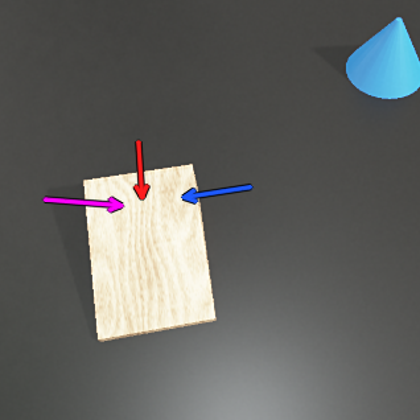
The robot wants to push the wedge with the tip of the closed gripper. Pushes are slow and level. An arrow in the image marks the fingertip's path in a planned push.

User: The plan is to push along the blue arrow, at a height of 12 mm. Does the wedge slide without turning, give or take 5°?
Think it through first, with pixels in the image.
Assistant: The push goes from (250, 187) to (184, 197).
In the image, it goes mostly left.
The center of mass is at (148, 235). Projected to the push's height, it's at (146, 230).
The push's line passes above the center of mass.
Pushing left, above the center of mass, turns it counterclockwise.
Answer: No
